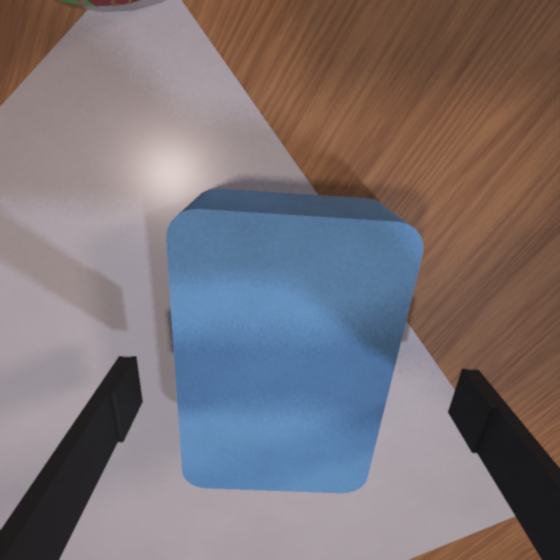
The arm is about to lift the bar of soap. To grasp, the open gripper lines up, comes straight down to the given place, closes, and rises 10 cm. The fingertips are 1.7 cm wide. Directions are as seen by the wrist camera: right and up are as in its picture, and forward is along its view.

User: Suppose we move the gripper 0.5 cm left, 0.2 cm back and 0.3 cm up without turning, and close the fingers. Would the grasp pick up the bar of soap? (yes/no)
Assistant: yes

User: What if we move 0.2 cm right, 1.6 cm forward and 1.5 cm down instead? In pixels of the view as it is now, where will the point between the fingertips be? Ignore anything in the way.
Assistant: [301, 415]
